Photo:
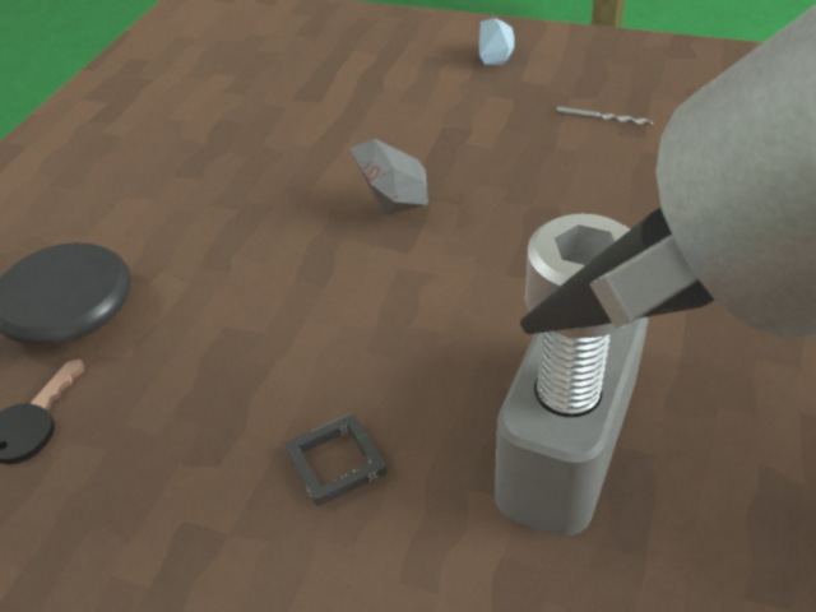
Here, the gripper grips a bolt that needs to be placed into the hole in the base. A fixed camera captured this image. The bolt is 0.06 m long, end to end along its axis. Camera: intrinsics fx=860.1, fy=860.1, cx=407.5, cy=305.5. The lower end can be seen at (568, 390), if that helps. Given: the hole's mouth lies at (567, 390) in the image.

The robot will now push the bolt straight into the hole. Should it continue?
Yes. It's lined up and straight, so push it straight in.
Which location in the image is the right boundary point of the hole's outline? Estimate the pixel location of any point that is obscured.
(602, 395)
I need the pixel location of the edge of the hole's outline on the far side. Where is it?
(571, 365)
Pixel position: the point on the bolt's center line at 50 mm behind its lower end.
(583, 273)
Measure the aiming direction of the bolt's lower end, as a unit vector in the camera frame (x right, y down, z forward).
[0.05, 0.71, 0.70]
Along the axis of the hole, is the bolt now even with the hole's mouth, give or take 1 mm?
Yes
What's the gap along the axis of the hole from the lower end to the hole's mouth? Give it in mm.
0 mm
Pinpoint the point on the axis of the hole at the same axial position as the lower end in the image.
(568, 390)
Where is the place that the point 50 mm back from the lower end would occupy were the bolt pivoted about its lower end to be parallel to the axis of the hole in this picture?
(583, 273)
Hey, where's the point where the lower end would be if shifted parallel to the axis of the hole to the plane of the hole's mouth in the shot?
(568, 390)
